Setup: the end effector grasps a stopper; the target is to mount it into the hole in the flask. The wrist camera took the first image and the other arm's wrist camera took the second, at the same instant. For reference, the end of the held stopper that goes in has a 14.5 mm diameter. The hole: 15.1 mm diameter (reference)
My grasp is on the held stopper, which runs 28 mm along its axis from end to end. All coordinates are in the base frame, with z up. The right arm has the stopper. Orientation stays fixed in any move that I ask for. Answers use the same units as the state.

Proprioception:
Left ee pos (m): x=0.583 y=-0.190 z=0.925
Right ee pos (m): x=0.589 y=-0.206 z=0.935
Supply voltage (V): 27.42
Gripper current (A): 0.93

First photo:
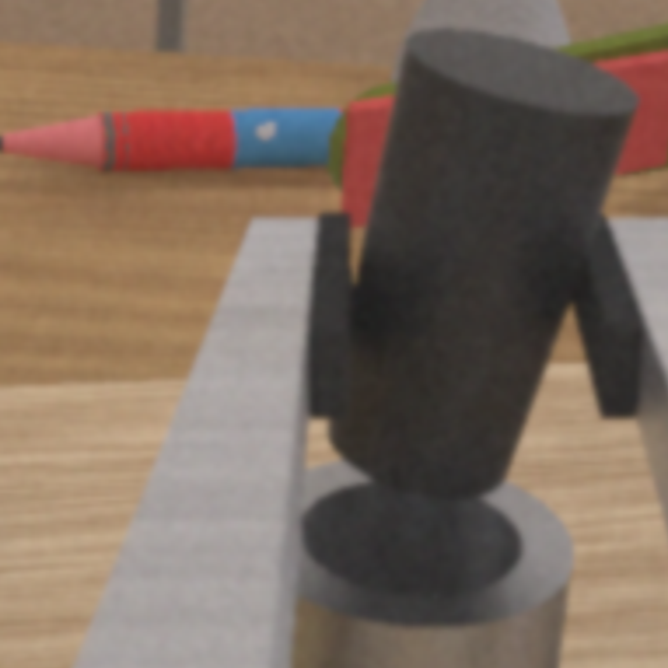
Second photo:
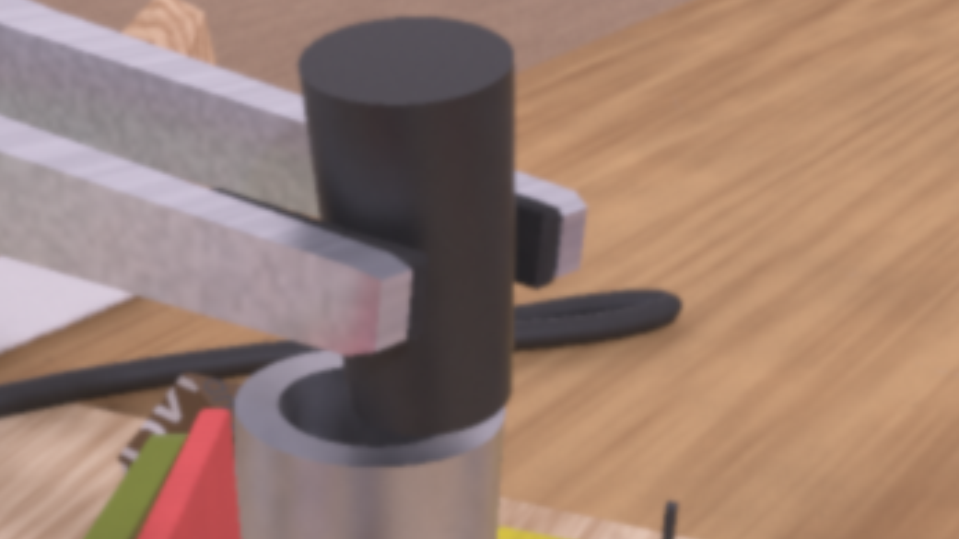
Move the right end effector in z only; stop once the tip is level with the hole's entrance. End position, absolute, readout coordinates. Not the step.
x=0.589 y=-0.206 z=0.932
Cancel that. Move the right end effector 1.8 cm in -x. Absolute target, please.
x=0.571 y=-0.206 z=0.935
